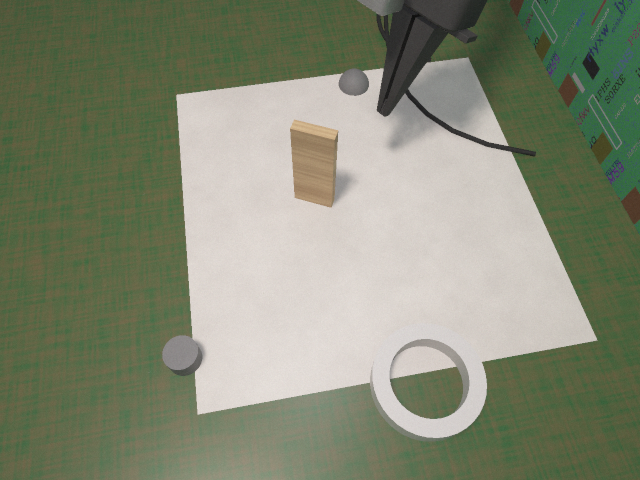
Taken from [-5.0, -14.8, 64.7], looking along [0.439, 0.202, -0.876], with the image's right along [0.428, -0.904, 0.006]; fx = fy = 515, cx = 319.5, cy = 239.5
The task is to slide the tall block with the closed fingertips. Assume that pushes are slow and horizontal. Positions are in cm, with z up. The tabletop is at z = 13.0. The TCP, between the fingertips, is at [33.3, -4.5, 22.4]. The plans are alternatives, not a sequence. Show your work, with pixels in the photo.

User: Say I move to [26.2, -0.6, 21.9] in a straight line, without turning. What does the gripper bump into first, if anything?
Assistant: Path of the gripper's tip: [382, 113] to [321, 151]
Height above the table: 9.4 cm to 8.9 cm
After 7.1 cm, a finger hits the tall block at [332, 149].
Answer: The tall block

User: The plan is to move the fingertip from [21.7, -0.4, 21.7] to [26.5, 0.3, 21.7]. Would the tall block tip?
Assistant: Center of mass: [314, 167]
Path: [301, 182] to [315, 147]
The push is 8.7 cm up, and the edge of the base is 0.6 cm past the center of mass.
Tipping takes table friction over about 0.1, and most tables have more.
Answer: Yes.
